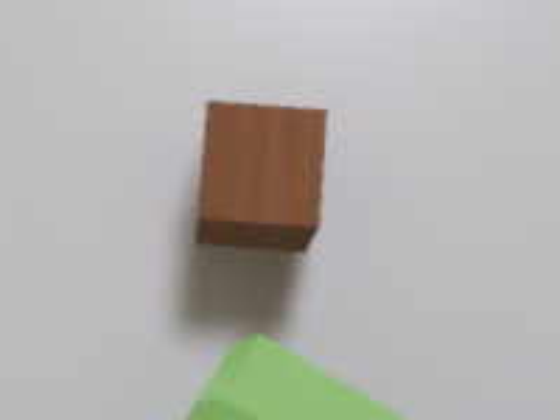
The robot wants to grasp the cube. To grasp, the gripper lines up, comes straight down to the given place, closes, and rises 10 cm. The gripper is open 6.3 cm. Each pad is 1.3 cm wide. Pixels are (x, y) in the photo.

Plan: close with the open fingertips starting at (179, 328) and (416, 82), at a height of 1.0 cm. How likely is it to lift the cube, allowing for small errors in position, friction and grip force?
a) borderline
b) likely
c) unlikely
a
